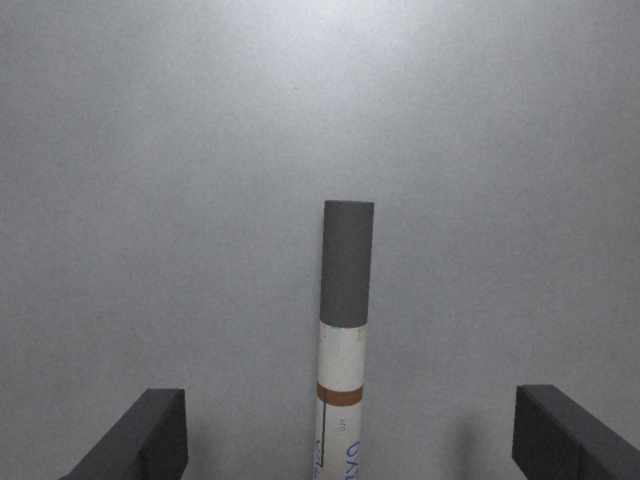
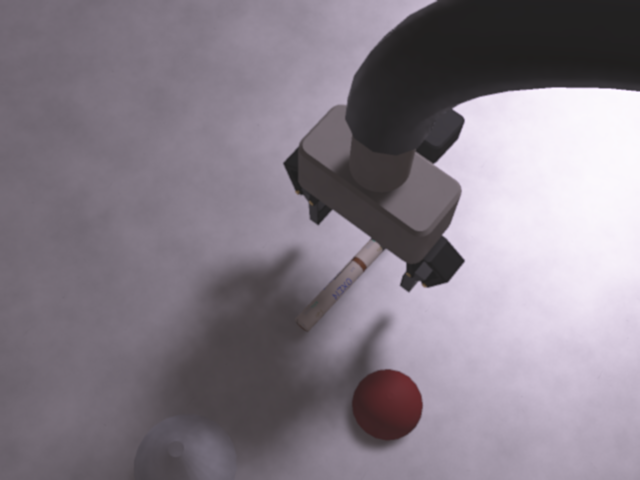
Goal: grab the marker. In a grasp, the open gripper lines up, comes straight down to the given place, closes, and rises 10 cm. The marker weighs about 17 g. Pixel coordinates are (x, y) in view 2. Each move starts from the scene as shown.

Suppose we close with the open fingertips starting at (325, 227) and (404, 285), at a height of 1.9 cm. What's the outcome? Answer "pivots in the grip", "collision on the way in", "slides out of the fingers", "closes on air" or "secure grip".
closes on air

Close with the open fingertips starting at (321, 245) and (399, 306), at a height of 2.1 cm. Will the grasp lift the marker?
No
